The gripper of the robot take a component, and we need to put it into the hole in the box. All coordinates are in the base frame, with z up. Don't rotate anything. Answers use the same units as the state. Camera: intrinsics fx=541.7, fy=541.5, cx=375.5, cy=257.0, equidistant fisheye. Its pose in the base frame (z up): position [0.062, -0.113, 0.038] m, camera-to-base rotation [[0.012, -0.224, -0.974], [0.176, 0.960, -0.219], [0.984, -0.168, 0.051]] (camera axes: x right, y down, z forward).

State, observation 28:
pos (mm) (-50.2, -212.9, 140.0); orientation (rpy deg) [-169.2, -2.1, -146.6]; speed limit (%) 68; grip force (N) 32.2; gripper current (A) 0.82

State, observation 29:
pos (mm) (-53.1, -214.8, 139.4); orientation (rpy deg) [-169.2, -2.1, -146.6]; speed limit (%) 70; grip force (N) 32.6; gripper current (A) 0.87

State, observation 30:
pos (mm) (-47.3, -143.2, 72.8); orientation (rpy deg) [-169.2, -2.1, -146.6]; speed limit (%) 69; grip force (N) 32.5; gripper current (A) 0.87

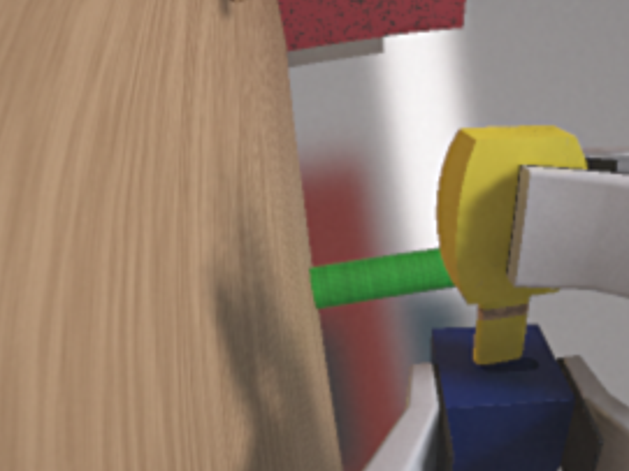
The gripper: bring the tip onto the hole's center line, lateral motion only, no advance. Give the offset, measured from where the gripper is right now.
(2.6, 2.3, 2.2)

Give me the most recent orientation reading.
[-169.2, -2.1, -146.6]

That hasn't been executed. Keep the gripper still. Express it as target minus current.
(0.0, 0.0, 0.0)
